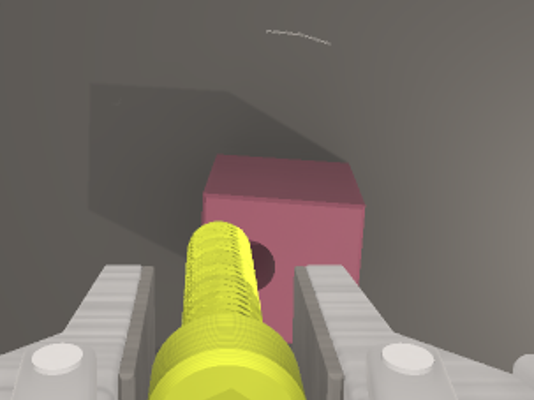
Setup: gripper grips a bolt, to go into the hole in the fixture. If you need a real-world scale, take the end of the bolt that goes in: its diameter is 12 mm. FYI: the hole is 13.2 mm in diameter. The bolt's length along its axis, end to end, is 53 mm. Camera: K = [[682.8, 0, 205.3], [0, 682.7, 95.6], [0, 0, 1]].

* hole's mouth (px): (247, 266)
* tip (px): (218, 250)
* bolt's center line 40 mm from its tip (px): (224, 367)
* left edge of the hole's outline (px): (221, 261)
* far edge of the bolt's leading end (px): (214, 278)
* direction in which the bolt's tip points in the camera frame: [0.00, -0.16, 0.99]
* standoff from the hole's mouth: 36 mm
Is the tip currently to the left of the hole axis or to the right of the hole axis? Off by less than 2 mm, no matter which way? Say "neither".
left
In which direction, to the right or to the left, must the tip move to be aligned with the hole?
right
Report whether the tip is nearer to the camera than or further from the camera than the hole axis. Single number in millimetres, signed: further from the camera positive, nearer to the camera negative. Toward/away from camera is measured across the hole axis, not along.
-18
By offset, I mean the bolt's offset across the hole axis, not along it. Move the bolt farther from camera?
Yes
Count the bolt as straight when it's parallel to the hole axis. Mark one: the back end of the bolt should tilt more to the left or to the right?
left
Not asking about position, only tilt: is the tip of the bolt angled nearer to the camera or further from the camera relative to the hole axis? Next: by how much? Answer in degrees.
further, 1°
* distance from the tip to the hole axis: 19 mm
